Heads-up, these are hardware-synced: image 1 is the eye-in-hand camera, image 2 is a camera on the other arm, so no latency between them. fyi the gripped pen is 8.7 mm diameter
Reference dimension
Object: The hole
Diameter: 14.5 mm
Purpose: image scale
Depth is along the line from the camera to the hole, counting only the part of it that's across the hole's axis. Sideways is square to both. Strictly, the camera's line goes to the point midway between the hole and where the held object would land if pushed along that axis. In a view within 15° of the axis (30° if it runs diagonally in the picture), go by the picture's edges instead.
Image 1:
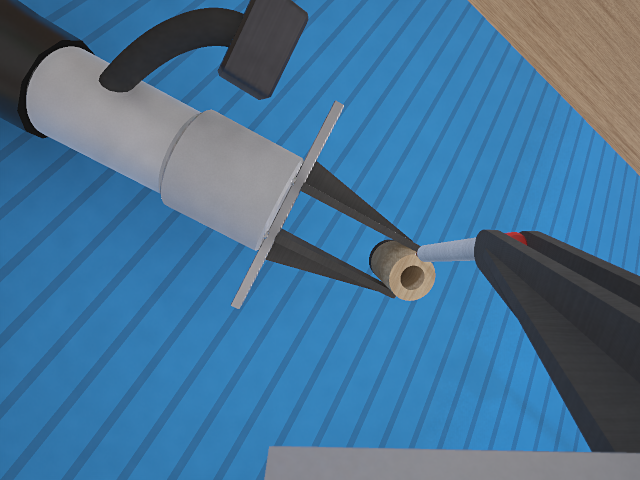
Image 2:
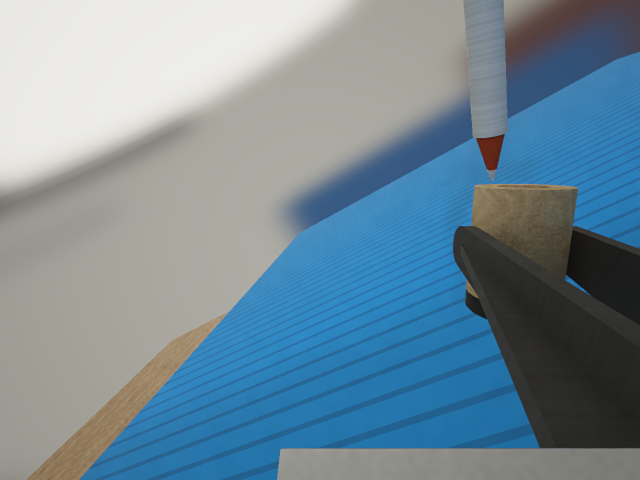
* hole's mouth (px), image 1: (412, 277)
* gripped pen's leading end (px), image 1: (416, 254)
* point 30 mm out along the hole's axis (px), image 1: (437, 297)
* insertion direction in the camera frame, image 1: [-0.16, -0.21, 0.96]
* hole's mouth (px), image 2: (523, 186)
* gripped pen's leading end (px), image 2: (492, 180)
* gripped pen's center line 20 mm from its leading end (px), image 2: (488, 108)
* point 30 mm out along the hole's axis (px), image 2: (534, 81)
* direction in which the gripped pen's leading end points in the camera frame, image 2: [0.23, 0.89, 0.38]
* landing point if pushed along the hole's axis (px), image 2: (491, 188)
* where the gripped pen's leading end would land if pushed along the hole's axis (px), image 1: (414, 253)
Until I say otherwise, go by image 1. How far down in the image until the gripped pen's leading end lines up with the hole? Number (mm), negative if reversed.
14.4
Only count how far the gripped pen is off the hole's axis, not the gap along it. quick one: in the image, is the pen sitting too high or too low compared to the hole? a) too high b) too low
a
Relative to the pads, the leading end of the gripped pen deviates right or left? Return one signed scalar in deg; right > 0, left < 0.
-4.4
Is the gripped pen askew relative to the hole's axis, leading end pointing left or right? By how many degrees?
3.2° right
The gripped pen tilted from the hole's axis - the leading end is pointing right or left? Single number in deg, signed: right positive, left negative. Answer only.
3.2
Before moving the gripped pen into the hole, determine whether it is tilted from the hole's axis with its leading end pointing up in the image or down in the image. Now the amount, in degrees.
16.5° down
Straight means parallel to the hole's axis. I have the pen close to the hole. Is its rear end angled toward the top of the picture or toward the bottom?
Top
